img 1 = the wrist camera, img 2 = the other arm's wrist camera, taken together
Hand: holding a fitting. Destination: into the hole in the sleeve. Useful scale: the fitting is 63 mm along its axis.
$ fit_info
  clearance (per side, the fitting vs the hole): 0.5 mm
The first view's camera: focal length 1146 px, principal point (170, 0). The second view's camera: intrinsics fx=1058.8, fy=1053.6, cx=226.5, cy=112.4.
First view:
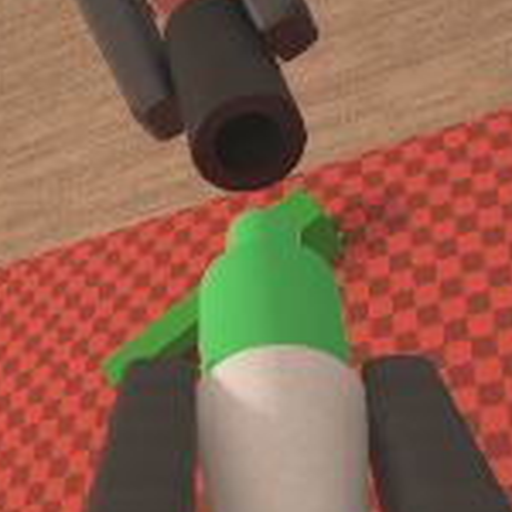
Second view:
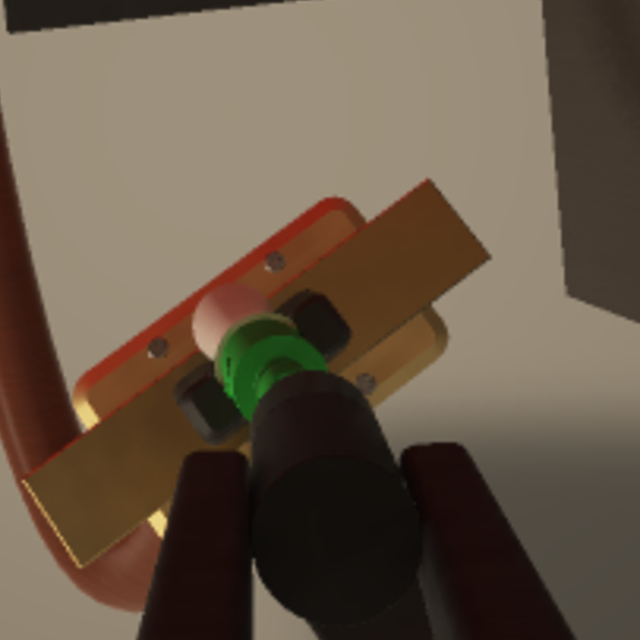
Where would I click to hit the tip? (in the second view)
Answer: (293, 399)
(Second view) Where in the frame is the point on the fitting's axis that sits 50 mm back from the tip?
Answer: (243, 336)
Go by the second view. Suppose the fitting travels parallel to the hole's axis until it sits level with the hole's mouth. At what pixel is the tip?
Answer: (301, 441)
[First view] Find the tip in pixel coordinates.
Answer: (263, 235)
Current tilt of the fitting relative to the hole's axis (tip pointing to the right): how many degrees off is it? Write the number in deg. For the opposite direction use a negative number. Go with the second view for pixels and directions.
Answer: 8
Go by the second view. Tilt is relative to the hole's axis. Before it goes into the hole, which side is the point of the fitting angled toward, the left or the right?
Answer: It's angled toward the right.
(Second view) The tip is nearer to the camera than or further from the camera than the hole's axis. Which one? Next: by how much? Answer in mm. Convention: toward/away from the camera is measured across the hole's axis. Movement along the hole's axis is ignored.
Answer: further, 0.7 mm
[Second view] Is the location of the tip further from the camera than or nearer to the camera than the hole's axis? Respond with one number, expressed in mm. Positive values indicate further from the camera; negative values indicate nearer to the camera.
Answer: 0.7
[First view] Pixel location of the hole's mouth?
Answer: (249, 144)
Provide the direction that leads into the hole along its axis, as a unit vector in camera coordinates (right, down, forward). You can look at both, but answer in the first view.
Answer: [-0.11, -0.39, 0.91]
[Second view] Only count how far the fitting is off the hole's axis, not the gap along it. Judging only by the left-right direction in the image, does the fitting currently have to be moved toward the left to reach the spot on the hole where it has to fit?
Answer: No
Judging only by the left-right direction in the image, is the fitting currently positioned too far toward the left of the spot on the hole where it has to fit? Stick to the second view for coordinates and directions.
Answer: Yes
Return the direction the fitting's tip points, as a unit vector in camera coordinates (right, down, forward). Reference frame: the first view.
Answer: [0.02, -0.45, 0.89]
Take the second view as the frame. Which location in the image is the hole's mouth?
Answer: (313, 432)
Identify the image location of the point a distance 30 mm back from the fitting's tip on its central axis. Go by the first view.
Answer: (283, 462)
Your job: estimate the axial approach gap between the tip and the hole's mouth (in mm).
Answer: 18.9 mm
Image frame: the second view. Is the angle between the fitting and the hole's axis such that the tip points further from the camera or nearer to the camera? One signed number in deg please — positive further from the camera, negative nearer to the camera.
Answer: 0
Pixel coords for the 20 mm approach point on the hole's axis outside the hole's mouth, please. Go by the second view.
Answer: (303, 389)
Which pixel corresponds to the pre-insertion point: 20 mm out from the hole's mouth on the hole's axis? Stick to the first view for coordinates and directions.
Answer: (281, 239)
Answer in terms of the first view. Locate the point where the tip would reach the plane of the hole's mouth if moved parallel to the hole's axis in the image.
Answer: (235, 145)
